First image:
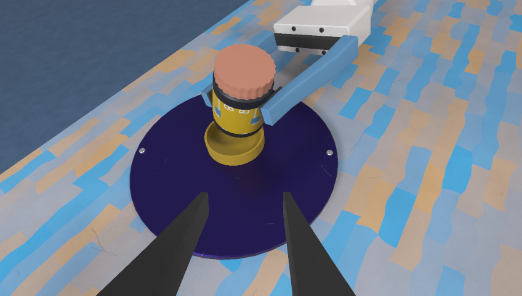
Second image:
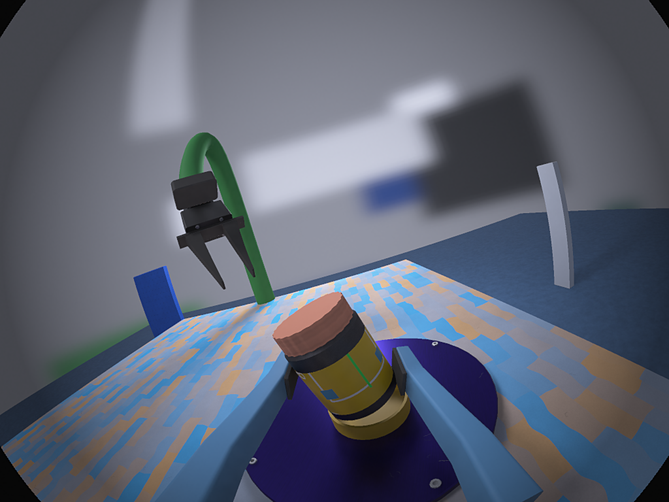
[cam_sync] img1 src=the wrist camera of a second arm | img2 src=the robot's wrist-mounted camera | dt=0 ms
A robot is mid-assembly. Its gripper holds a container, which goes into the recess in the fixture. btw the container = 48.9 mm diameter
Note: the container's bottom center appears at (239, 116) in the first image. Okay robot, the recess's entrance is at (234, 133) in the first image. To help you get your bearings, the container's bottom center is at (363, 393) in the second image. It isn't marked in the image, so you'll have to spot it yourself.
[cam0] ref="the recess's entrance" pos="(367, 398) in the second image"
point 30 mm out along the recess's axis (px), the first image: (229, 111)
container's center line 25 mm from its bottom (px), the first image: (241, 100)
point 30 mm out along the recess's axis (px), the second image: (356, 366)
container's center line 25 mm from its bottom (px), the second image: (344, 367)
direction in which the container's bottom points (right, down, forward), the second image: [0.51, 0.86, 0.06]
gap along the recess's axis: 14.0 mm
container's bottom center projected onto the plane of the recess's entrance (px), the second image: (368, 407)
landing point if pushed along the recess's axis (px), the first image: (240, 126)
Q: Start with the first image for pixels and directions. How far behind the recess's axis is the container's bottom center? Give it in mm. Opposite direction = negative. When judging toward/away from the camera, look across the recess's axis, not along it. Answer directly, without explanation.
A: 6.9
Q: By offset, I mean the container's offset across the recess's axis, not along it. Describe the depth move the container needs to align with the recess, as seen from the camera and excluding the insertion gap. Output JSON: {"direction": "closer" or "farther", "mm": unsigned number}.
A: {"direction": "closer", "mm": 6.9}
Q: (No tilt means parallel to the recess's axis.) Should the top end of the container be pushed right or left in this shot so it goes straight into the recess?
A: Left.
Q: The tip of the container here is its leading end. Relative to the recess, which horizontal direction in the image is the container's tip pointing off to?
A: Left
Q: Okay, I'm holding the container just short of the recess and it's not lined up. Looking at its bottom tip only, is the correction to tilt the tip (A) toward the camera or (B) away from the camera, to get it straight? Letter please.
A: A
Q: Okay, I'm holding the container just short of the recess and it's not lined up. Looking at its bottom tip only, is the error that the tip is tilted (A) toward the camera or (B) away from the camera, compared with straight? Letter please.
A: B
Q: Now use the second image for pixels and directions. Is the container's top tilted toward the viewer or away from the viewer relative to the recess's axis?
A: away
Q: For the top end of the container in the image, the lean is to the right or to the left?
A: left
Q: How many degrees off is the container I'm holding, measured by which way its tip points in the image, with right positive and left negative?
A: 14.8°
